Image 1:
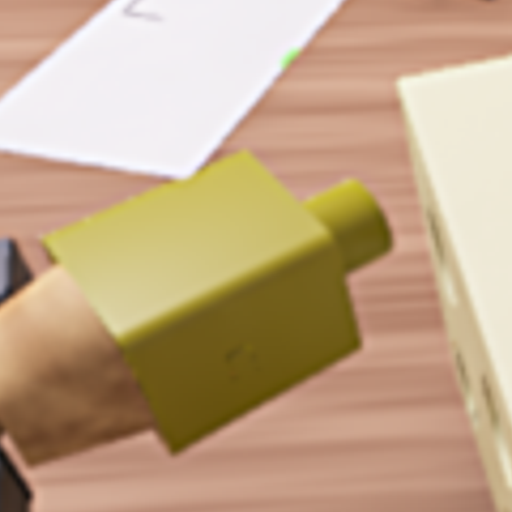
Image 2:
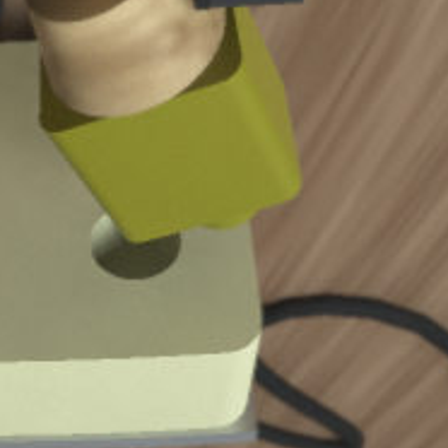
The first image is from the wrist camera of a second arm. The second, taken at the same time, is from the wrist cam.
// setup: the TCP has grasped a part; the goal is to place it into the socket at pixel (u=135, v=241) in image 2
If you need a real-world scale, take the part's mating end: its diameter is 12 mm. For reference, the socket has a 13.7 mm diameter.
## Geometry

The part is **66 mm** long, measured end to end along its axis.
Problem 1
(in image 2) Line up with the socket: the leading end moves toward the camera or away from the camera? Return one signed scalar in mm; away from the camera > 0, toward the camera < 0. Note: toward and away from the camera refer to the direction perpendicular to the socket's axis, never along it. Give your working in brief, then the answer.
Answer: Image 2: leading end at (227, 196), socket at (135, 241)
Image 1: leading end at (371, 216), socket at (441, 255)
Let g be the gap along the axis, d the offset away from image 2's camera, and s the offset to the right in image 2
s ≈ 13.2 mm
In image 2 it looks 6.3 mm out along the axis: 0.57 g + 0.82 d - 0.06 s = 6.3
In image 1 it looks 7.8 mm out along the axis: 1.0 g + 0.04 d + 0.04 s = 7.8
Solving: g = 7.1 mm, d = 3.7 mm
=> -3.7

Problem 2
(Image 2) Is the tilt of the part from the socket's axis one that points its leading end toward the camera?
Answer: No

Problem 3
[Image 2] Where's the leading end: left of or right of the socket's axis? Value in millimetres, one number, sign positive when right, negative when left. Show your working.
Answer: Leading end at (227, 196), socket at (135, 241)
Gap along the axis ≈ 7.2 mm
Pushed straight in, it lands at (224, 225)
Its miss has a component of 88.0 px right
Scale that way ≈ 6.67 px/mm
Offset = 88.0 / 6.67 = 13.2 mm
=> 13.2
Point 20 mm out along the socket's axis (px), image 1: (285, 295)
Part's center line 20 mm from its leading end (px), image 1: (236, 284)
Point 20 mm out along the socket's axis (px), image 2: (135, 157)
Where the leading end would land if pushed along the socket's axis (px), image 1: (423, 203)
